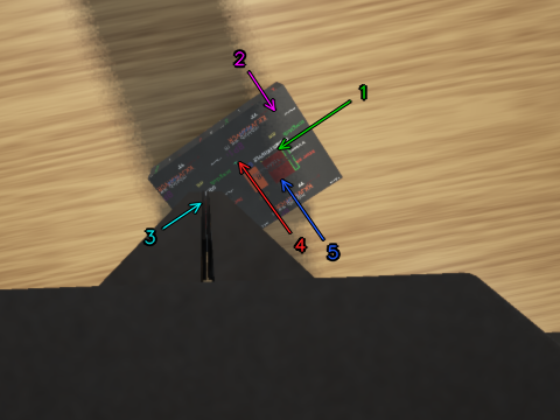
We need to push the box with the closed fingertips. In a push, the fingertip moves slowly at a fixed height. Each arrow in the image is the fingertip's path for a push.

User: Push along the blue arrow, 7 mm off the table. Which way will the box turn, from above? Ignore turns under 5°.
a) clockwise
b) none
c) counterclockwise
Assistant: c

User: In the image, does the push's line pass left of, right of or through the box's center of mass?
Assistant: Right of it

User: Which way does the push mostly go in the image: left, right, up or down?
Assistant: up

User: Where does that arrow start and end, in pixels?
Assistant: From [323, 239] to [282, 180]
